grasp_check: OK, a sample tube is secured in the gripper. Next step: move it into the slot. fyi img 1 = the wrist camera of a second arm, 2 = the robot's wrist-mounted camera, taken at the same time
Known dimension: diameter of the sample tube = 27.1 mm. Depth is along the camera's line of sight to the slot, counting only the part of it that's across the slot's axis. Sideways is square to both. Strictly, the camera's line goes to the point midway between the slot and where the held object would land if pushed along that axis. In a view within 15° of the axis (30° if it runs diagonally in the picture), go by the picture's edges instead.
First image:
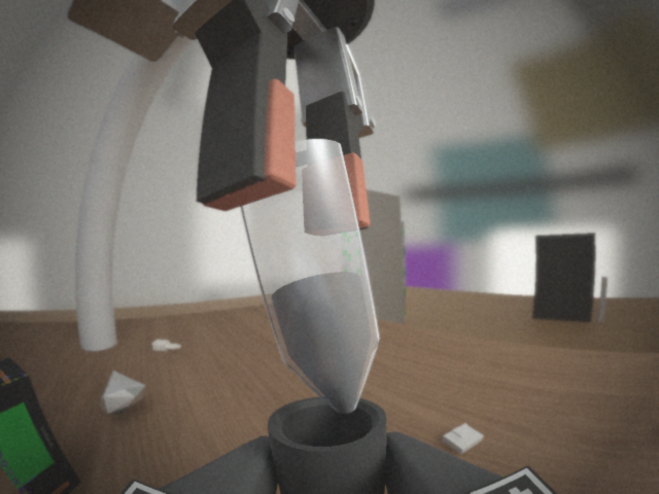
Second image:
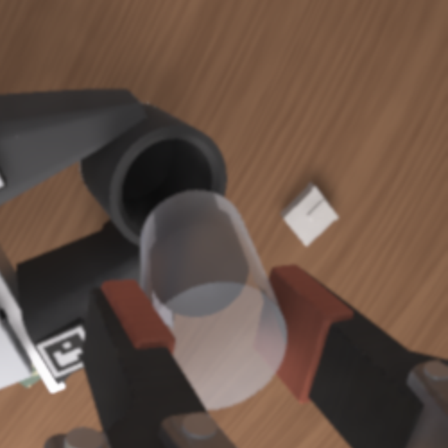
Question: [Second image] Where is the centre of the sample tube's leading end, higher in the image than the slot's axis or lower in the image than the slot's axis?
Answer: lower
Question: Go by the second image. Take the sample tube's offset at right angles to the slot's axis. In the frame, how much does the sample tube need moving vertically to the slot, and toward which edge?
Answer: 1 mm, toward the top edge
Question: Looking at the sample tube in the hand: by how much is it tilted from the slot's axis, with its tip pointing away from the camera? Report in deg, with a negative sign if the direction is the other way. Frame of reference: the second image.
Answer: +15
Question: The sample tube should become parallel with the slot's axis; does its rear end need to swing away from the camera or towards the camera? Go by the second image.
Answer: away
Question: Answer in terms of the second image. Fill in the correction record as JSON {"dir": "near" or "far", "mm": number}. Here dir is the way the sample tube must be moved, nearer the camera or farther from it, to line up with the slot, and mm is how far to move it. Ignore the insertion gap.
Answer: {"dir": "near", "mm": 6}
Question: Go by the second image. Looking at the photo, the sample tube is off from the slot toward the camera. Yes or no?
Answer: No
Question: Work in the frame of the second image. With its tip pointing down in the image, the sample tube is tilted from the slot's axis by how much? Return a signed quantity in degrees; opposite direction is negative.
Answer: -11
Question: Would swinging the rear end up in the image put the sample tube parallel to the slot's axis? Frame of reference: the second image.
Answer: yes
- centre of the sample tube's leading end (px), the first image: (345, 406)
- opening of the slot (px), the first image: (326, 418)
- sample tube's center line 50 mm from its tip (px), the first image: (307, 253)
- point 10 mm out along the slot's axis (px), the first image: (324, 391)
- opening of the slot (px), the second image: (170, 189)
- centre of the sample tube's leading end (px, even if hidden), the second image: (185, 209)
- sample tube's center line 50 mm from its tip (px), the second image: (203, 289)
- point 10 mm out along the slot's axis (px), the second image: (184, 201)
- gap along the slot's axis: 3 mm
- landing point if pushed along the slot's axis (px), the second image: (181, 205)
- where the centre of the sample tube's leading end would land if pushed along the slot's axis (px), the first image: (346, 415)
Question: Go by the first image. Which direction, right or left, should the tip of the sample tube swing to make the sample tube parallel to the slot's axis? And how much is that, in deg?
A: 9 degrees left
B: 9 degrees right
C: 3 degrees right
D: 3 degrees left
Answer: A
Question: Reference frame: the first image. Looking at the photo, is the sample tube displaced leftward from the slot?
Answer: No
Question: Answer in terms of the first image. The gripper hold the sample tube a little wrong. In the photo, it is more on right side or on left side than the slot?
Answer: Right side
